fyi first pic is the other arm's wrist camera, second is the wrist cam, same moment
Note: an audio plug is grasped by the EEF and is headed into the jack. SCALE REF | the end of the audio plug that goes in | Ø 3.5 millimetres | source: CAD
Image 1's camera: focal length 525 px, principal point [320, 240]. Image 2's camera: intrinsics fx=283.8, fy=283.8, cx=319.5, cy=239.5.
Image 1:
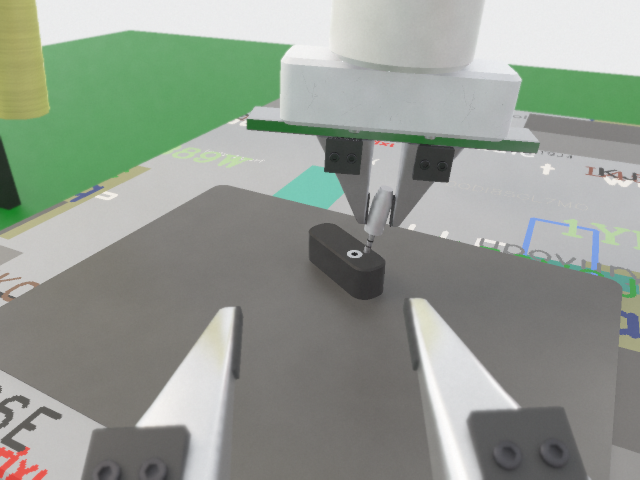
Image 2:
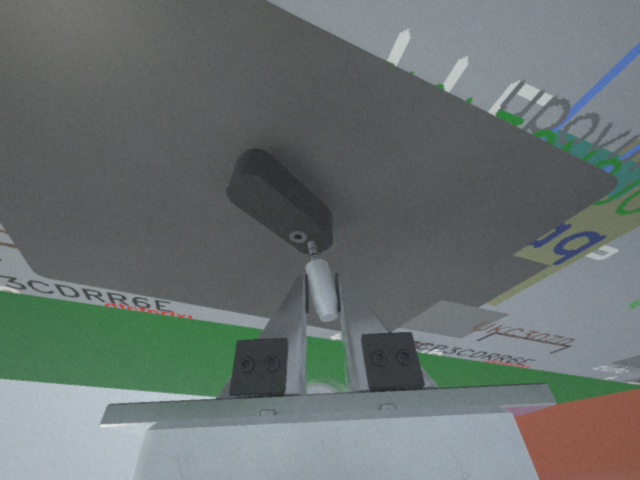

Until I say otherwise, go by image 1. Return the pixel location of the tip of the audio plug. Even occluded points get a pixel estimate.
[366, 252]
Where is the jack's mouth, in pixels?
[354, 254]
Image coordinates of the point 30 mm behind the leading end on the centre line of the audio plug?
[381, 204]
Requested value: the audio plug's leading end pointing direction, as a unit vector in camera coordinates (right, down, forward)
[-0.22, 0.84, 0.49]
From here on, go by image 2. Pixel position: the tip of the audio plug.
[311, 242]
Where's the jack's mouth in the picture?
[298, 236]
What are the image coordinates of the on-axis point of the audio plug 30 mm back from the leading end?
[324, 297]
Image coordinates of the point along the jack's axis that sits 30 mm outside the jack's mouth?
[293, 292]
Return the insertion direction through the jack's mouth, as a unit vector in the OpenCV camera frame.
[0.02, -0.77, 0.64]
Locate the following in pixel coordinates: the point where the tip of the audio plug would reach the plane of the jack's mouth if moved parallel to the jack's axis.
[311, 239]
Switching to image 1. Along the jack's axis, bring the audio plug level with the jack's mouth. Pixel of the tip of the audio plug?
[366, 256]
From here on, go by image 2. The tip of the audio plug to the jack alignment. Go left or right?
Left
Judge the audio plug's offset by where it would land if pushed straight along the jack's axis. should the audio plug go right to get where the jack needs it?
no
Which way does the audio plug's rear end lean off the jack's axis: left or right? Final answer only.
Right
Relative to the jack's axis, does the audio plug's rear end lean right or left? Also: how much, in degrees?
Right, 12 degrees
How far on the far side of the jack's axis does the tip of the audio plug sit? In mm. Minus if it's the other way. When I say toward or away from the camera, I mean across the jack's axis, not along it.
0.9
